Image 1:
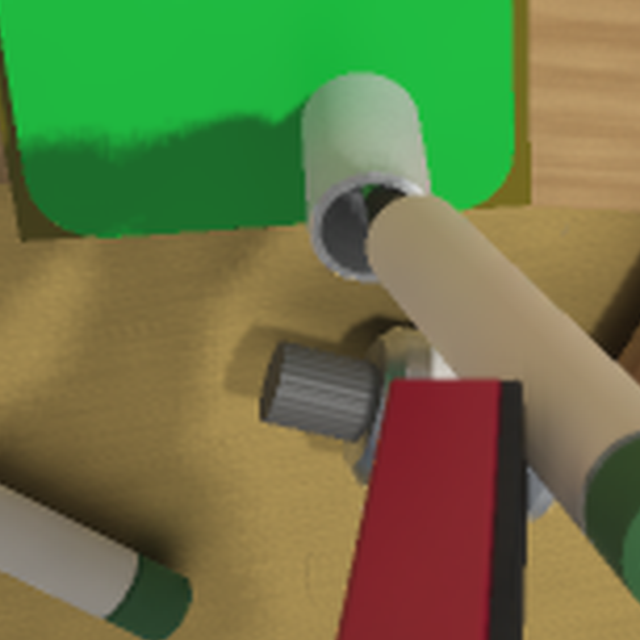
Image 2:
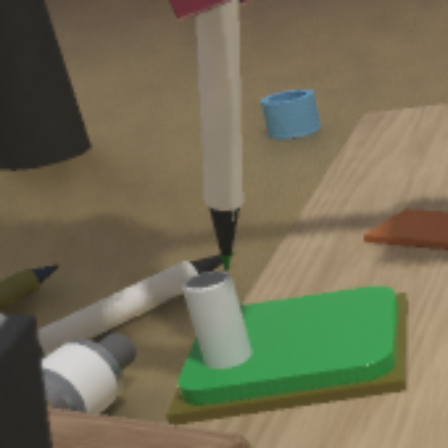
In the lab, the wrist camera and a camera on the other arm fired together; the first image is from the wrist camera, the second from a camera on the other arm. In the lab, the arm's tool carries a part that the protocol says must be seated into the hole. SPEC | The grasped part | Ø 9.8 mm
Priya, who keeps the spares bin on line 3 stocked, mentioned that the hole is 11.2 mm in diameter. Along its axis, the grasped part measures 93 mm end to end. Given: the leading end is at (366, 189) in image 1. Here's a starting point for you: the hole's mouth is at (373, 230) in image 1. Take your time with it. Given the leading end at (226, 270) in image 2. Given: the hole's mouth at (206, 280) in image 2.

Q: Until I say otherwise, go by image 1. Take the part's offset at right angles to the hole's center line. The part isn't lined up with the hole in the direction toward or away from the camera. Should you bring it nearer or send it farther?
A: Farther
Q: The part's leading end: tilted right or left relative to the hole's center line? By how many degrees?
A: Left, 11 degrees
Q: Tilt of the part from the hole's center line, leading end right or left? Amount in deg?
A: Left, 11 degrees
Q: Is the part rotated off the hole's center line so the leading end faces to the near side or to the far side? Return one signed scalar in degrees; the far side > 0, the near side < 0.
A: 14
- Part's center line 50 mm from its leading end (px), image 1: (504, 338)
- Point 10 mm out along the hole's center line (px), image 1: (379, 279)
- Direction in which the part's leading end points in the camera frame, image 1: [-0.36, -0.29, 0.89]
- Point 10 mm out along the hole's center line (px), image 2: (196, 246)
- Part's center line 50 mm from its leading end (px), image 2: (220, 97)
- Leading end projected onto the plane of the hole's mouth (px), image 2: (228, 276)
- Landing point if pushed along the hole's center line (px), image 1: (365, 180)
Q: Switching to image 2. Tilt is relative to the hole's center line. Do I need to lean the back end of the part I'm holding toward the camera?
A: No.
